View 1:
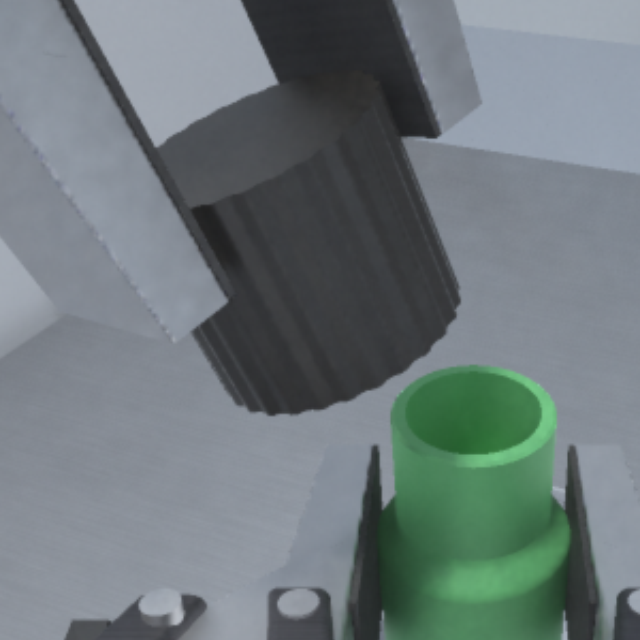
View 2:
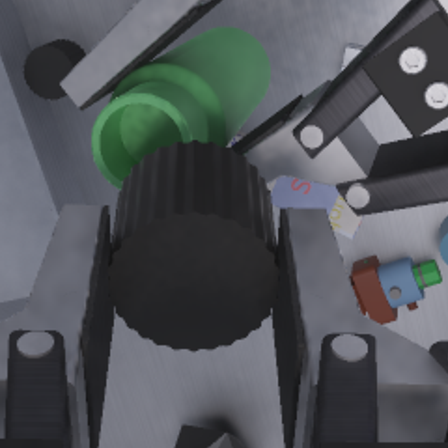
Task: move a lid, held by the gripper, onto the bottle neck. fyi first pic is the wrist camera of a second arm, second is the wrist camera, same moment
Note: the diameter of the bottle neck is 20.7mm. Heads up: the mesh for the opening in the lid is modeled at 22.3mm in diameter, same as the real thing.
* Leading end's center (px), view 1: x=341, y=334
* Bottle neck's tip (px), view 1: x=473, y=411
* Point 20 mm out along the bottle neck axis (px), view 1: x=473, y=265
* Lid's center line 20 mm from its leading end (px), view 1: x=258, y=165
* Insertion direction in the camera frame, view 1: [0.00, 0.73, 0.69]
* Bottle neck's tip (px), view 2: x=141, y=146
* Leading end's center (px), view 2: x=194, y=209
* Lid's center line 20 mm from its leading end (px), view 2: x=193, y=275
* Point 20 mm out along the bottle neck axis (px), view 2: x=112, y=171
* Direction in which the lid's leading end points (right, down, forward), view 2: [-0.01, -0.58, 0.81]
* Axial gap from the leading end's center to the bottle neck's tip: 15 mm
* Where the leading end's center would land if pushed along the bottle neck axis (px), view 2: x=209, y=187
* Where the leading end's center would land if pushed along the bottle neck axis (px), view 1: x=352, y=440
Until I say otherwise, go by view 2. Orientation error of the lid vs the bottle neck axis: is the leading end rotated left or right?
Left
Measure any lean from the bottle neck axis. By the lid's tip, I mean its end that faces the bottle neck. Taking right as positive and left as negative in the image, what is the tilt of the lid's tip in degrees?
-11°
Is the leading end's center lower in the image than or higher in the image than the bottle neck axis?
Lower
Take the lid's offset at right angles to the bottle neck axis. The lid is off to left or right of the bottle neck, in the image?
Right
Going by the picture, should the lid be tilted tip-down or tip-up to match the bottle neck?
tip-down
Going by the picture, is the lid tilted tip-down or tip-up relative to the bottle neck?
tip-up
